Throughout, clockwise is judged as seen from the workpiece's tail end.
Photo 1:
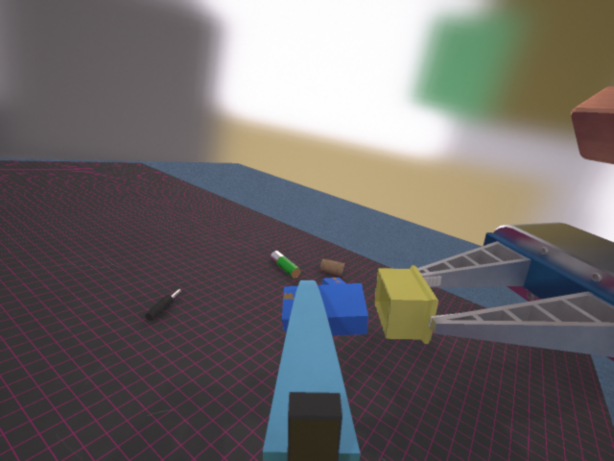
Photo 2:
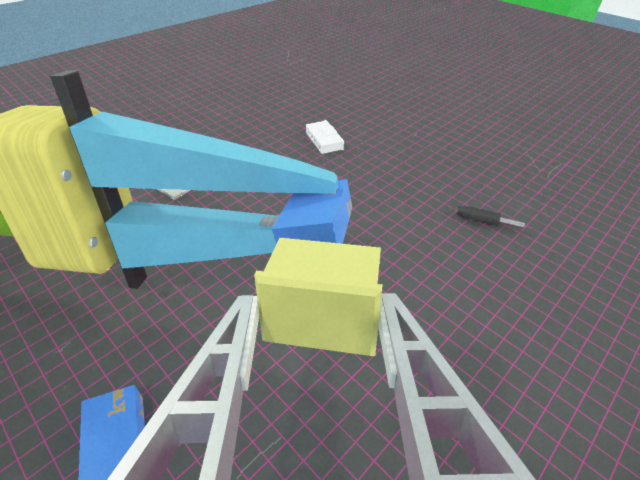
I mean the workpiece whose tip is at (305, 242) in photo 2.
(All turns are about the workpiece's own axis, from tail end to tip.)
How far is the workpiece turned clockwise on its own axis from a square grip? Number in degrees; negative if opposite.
+11
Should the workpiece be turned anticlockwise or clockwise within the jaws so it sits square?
Anticlockwise
